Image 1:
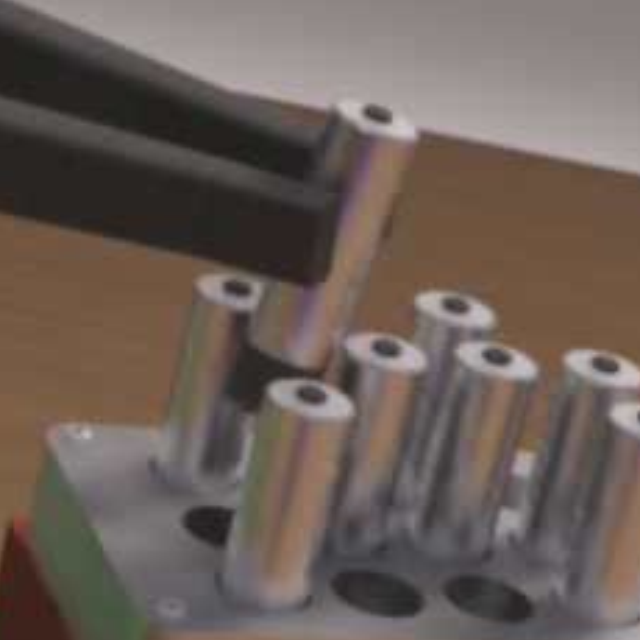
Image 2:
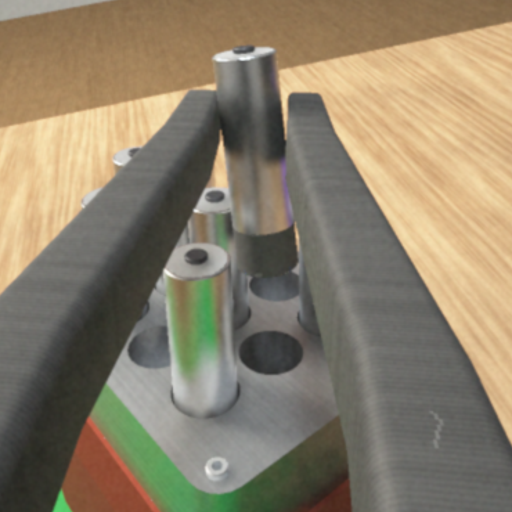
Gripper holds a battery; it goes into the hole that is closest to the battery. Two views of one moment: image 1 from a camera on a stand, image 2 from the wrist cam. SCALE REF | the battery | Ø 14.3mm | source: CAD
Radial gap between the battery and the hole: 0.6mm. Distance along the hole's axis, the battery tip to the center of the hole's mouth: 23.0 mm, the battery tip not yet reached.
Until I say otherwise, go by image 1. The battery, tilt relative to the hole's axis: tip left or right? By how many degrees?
left, 7 deg

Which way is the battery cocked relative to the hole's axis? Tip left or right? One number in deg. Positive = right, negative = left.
-7

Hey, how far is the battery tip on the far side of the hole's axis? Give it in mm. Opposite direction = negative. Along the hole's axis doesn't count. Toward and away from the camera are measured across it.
0

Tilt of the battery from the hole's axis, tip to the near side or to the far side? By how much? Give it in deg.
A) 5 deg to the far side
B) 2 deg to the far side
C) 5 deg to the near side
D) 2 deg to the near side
D

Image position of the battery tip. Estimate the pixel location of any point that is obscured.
[266, 404]

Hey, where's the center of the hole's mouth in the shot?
[228, 528]

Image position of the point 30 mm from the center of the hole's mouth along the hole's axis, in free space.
[268, 361]

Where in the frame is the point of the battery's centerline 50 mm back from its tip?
[376, 118]

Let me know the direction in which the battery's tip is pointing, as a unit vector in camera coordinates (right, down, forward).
[-0.32, 0.86, 0.39]

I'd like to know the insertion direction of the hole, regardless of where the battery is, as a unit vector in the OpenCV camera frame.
[-0.20, 0.88, 0.43]

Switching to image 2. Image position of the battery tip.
[268, 264]

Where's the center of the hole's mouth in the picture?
[270, 351]

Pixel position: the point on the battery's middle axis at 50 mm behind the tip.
[244, 52]

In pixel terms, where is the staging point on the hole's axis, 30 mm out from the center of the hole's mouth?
[266, 240]

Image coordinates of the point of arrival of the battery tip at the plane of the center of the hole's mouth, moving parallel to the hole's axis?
[271, 347]

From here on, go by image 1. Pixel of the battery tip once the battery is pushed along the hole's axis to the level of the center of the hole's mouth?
[235, 531]
